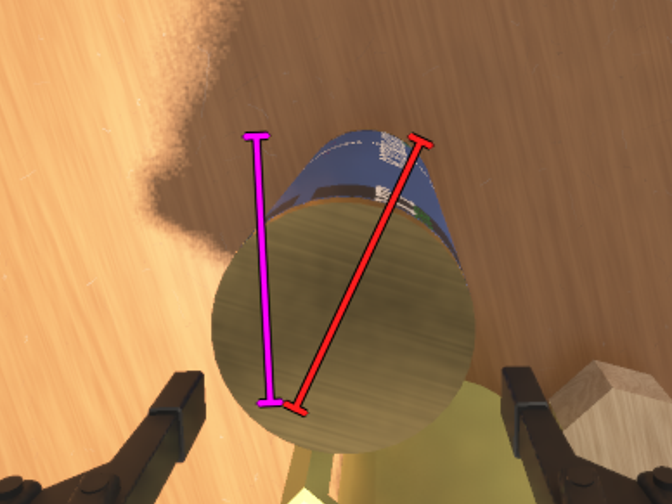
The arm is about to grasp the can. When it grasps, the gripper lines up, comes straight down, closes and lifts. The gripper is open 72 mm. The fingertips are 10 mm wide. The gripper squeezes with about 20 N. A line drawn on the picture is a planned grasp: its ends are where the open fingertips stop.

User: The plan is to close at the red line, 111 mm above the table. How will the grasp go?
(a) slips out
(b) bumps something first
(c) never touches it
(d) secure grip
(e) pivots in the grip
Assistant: d
